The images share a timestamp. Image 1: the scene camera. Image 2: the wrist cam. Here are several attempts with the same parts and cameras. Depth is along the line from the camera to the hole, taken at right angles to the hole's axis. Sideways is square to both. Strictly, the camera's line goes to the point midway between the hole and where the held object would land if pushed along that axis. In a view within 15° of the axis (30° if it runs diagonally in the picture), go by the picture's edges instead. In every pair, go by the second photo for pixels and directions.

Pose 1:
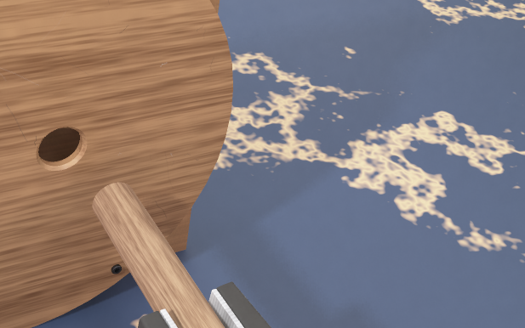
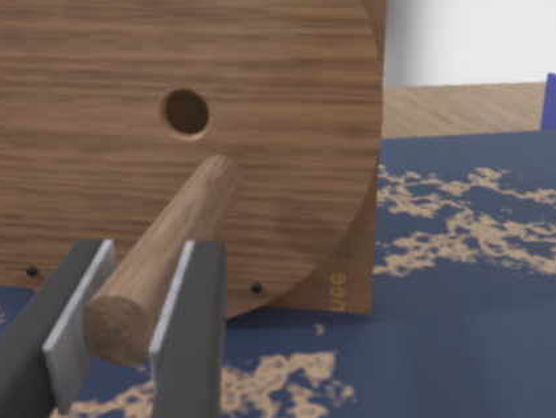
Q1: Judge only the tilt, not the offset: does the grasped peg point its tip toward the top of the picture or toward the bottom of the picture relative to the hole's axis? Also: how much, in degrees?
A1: 0.0 degrees

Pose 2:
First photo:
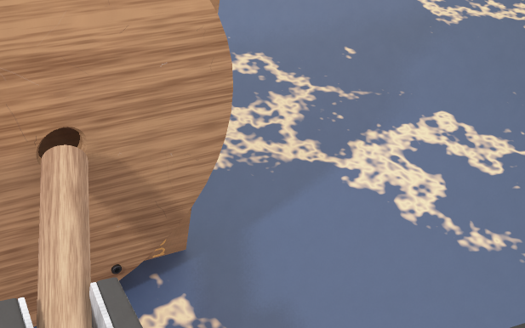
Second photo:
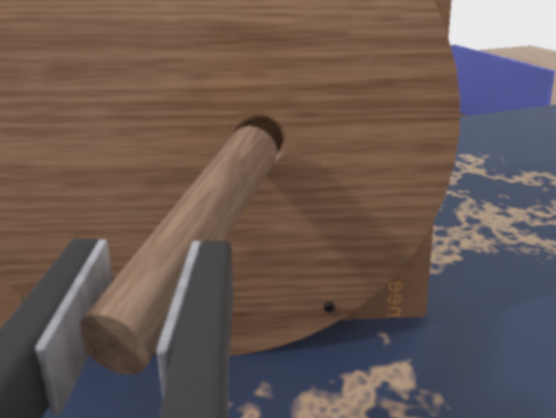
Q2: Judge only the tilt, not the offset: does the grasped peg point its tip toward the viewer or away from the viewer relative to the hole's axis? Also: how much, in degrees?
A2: 10.3 degrees toward

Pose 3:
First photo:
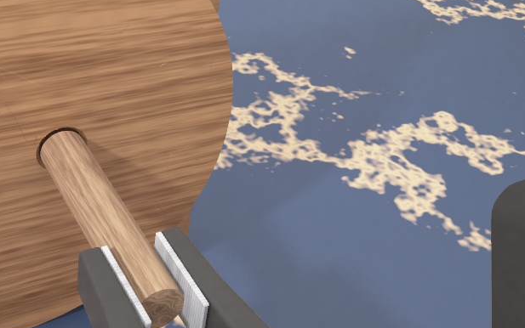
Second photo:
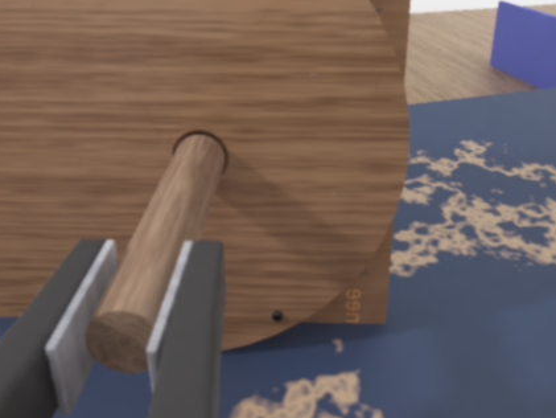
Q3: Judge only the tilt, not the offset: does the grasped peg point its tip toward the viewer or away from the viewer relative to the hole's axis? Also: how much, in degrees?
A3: 0.0 degrees

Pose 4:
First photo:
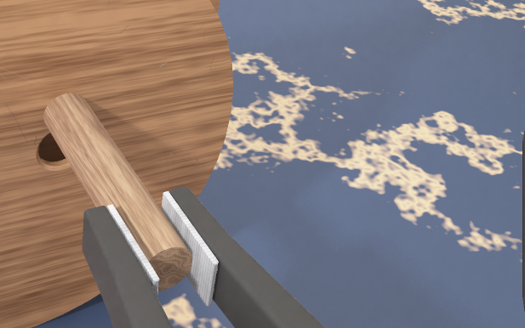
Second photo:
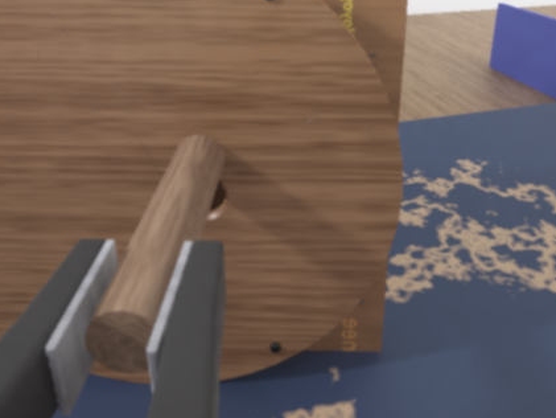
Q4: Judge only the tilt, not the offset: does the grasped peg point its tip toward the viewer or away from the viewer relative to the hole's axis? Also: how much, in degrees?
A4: 0.0 degrees

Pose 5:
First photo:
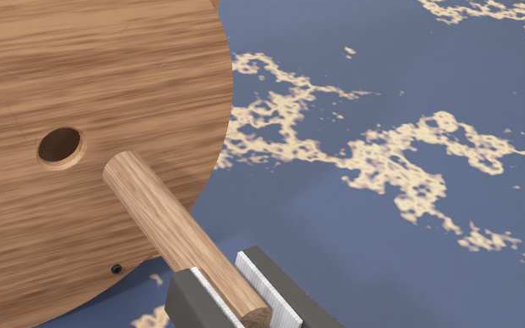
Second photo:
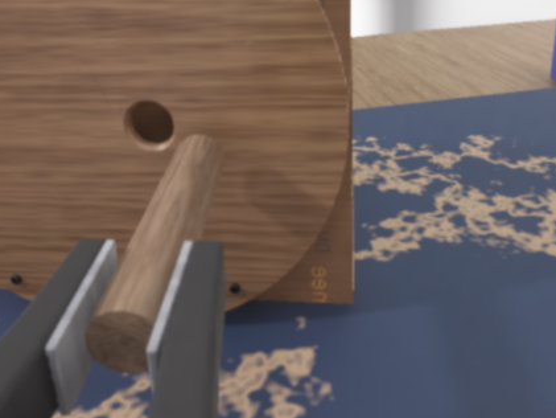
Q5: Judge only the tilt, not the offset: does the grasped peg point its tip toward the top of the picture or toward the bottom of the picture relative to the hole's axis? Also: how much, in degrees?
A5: 1.7 degrees up

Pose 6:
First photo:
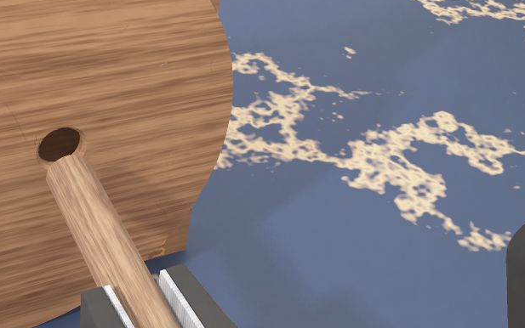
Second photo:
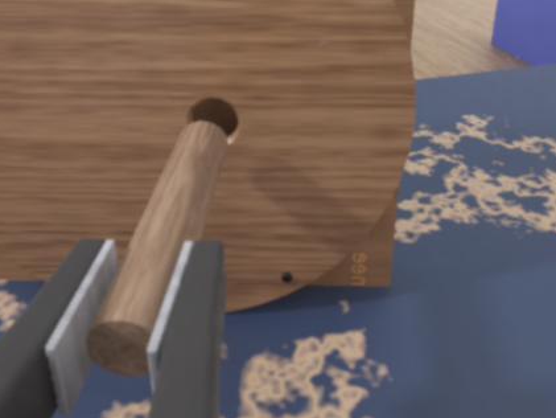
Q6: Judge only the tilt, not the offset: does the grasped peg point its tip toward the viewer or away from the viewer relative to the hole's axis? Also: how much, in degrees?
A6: 3.3 degrees toward
